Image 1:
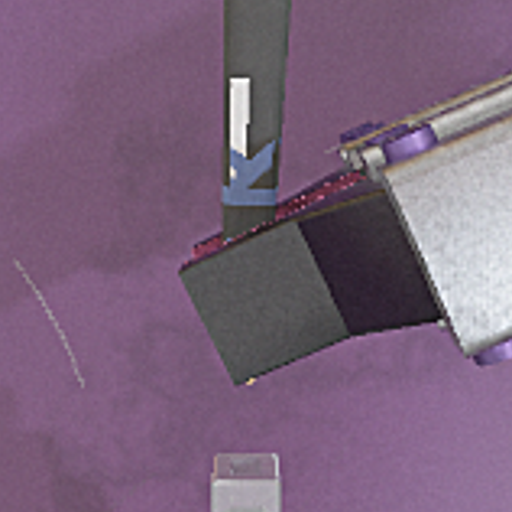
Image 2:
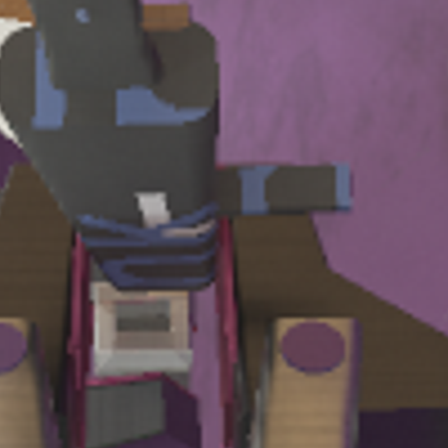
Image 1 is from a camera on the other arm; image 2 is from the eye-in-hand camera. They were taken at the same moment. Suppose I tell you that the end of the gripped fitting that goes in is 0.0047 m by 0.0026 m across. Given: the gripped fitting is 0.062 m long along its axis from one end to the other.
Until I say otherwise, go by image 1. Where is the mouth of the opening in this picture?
(246, 465)
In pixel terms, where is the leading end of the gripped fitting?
(243, 375)
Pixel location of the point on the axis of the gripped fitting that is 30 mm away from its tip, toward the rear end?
(254, 95)
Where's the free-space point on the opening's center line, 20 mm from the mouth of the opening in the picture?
(244, 282)
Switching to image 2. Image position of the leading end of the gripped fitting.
(166, 280)
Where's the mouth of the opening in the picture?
(142, 315)
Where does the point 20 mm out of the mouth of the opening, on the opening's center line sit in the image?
(140, 243)
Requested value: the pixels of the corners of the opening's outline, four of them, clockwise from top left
(114, 300), (169, 298), (170, 330), (114, 331)
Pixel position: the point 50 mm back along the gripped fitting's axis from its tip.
(96, 39)
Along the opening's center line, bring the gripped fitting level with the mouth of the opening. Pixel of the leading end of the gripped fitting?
(165, 312)
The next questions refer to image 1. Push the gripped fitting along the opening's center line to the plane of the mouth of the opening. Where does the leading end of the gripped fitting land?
(244, 459)
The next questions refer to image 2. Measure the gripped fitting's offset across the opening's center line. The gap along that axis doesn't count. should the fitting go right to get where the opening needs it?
no
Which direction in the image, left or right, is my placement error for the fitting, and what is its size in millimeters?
Right, 2 mm
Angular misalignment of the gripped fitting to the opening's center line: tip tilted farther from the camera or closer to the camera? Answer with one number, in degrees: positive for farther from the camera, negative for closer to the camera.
2.6
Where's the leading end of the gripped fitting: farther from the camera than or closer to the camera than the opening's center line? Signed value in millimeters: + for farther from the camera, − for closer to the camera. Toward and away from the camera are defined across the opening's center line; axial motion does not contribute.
0
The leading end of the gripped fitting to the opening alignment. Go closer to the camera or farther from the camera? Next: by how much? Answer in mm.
0 mm
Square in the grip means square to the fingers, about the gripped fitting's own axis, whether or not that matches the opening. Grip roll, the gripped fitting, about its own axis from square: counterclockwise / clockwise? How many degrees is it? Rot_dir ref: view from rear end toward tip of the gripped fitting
counterclockwise, 0.1°
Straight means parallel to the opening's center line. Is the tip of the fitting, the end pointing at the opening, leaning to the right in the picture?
Yes
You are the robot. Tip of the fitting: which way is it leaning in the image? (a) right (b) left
a
